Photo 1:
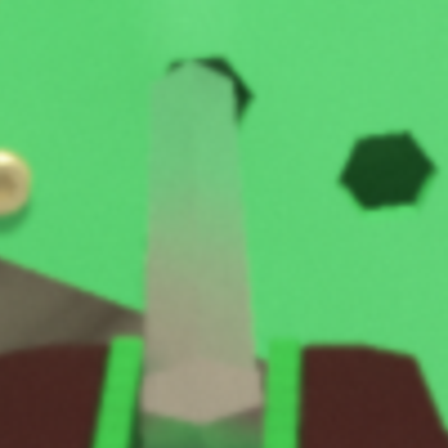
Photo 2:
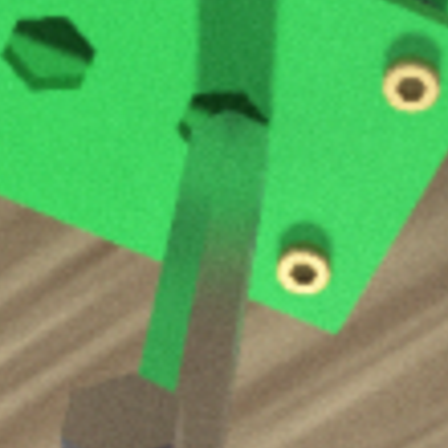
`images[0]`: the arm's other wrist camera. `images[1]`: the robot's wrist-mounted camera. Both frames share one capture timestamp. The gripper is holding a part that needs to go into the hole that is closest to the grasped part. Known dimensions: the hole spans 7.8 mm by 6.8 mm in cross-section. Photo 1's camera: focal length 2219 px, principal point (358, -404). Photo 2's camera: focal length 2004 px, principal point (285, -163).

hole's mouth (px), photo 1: (202, 102)
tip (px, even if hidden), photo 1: (192, 103)
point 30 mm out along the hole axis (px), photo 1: (210, 277)
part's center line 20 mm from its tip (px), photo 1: (195, 213)
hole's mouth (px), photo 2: (223, 128)
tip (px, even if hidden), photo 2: (231, 142)
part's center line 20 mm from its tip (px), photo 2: (200, 306)
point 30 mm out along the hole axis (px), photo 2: (172, 386)
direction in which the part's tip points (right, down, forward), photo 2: [0.08, -0.44, 0.89]
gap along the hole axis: 1 mm
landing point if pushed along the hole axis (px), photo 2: (233, 132)
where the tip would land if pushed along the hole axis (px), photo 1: (191, 97)

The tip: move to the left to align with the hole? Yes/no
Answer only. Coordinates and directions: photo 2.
yes

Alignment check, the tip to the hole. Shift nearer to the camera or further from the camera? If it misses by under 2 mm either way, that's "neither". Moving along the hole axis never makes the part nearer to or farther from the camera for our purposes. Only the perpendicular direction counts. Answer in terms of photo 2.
neither

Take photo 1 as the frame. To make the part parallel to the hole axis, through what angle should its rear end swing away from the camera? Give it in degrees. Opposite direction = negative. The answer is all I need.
0
